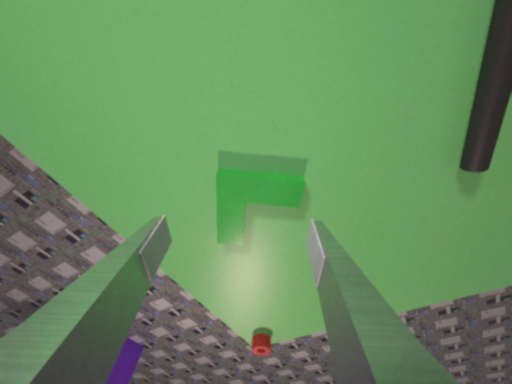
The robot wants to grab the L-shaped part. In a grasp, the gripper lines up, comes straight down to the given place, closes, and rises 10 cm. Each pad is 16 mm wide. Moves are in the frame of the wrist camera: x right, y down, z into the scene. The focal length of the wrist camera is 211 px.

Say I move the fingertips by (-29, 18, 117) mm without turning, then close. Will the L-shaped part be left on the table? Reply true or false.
false

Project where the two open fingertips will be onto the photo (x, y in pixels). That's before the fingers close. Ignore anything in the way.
(187, 226) and (250, 228)

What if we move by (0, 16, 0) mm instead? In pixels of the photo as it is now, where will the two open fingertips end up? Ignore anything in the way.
(169, 262) and (308, 266)
